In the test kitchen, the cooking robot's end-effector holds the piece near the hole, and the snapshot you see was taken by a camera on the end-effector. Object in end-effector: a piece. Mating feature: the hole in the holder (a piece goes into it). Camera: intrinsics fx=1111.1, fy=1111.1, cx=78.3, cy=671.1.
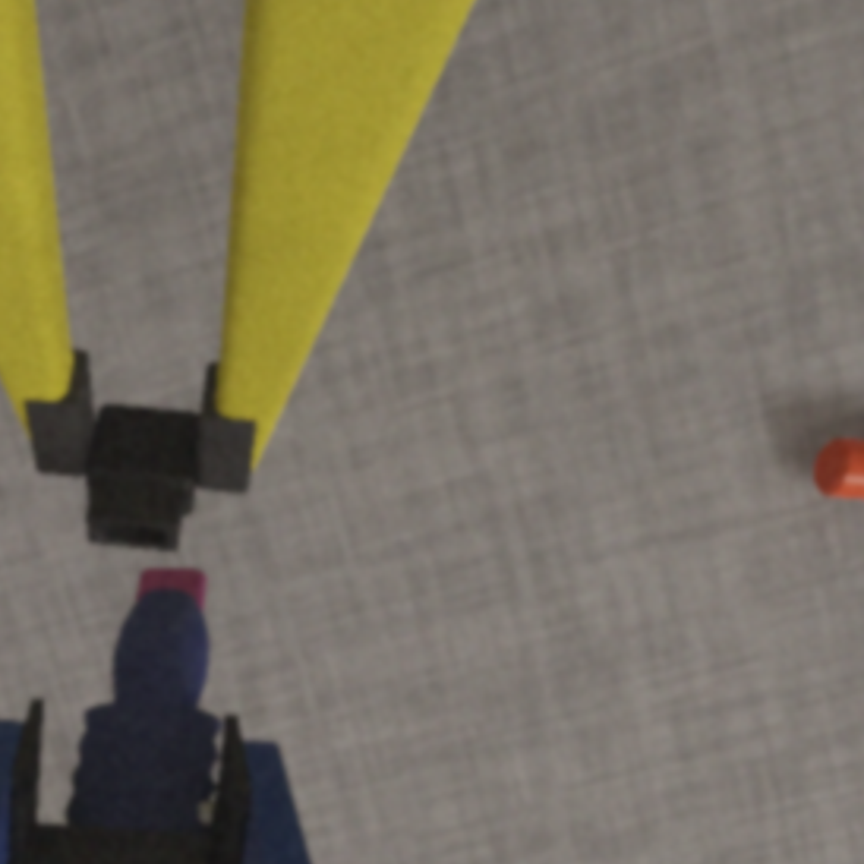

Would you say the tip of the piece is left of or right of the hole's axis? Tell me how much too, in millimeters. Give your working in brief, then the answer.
Tip at (173, 575), hole at (132, 535)
Gap along the axis ≈ 9.9 mm
Pushed straight in, it lands at (181, 523)
Its miss has a component of 47.0 px right
Scale that way ≈ 6.06 px/mm
Offset = 47.0 / 6.06 = 7.8 mm
Final answer: 7.8 mm right
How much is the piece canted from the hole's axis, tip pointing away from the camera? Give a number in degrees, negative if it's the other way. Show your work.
If it were straight, the piece would be seen about 58° from end-on
It's seen about 49° from end-on
Its rear end leans 58 - 49 = 9° closer to the camera, so its tip points farther from the camera
Final answer: 9
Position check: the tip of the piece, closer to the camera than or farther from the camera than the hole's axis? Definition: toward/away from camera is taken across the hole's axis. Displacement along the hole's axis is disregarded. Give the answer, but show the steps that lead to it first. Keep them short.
Tip at (173, 575), hole at (132, 535)
Gap along the axis ≈ 9.9 mm
Pushed straight in, it lands at (181, 523)
Its miss has a component of 19.2 px closer to the camera
Scale that way ≈ 3.43 px/mm
Offset = 19.2 / 3.43 = 5.6 mm
Final answer: closer
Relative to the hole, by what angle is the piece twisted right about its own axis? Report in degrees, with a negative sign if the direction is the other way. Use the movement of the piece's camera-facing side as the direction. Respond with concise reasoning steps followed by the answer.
Across its tip, its midline runs from (142, 574) to (205, 575)
Matched to the hole, that would run from (141, 572) to (205, 578)
So it's rolled about 7° left
Final answer: -7
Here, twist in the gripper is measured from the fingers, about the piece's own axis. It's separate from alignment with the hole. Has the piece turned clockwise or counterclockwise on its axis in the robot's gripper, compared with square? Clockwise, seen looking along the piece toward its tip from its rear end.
counterclockwise
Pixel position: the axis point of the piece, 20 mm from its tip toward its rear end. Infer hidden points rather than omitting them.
(158, 675)
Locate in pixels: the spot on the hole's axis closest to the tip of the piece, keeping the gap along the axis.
(123, 585)
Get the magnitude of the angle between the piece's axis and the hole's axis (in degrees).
9
